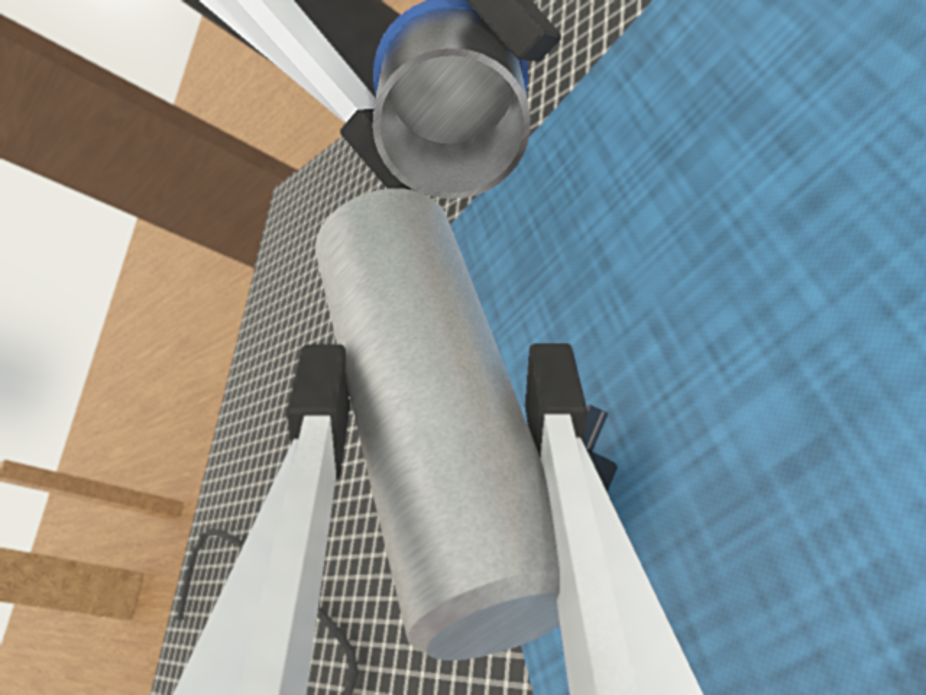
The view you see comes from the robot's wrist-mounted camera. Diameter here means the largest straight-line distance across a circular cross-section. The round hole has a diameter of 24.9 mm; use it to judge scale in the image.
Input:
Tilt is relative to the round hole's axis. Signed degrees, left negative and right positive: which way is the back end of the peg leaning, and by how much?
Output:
+16.1°
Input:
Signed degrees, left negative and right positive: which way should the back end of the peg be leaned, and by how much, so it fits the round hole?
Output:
-16.1°
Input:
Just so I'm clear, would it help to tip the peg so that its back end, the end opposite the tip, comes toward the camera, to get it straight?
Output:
Yes
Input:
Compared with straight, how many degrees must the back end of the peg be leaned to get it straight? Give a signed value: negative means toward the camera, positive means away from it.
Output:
-13.2°
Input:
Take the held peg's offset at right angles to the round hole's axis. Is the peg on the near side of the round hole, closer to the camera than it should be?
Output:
No
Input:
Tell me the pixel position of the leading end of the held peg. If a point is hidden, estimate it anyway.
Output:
[381, 233]
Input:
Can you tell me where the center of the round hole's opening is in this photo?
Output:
[451, 128]
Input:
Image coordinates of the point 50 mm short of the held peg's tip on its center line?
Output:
[455, 471]
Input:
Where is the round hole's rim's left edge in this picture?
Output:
[379, 122]
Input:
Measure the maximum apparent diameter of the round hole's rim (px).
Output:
144 px
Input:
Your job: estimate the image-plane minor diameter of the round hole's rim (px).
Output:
136 px
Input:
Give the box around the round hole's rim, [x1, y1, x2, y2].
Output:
[379, 56, 523, 192]
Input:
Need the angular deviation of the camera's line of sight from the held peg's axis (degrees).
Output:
45.5°
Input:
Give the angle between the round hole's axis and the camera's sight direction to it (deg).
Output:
23.4°
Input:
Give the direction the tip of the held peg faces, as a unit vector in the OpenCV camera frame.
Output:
[-0.27, -0.77, 0.58]
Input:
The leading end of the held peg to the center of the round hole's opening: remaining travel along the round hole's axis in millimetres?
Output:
5.3 mm
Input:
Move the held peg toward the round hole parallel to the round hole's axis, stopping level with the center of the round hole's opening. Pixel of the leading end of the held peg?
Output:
[382, 219]
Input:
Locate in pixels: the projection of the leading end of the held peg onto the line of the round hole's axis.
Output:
[452, 141]
